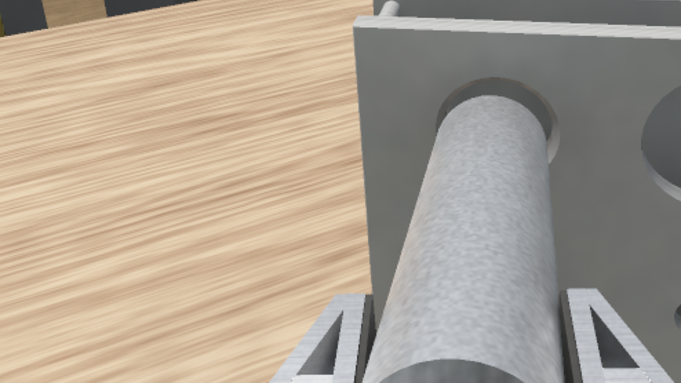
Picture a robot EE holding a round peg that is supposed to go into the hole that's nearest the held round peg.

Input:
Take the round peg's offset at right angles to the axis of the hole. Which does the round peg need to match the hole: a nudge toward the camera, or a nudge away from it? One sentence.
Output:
It needs a nudge away from the camera.
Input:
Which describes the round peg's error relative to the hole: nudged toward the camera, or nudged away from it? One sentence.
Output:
It's nudged toward the camera.
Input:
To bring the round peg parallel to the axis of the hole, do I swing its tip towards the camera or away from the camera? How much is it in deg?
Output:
towards, 13 degrees
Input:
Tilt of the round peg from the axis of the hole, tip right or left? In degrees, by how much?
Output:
left, 1 degree
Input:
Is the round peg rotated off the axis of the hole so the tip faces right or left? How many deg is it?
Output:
left, 1 degree
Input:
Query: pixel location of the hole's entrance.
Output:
(497, 132)
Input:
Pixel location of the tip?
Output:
(491, 149)
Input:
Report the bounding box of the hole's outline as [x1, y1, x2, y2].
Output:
[443, 84, 552, 178]
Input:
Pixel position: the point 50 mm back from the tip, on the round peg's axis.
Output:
(480, 247)
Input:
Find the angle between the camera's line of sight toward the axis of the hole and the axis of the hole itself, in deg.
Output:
33 degrees
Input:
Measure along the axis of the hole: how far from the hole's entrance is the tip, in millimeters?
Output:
15 mm
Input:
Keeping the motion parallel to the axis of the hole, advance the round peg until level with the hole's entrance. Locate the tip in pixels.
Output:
(495, 118)
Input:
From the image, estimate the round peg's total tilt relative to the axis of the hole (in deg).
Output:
13 degrees
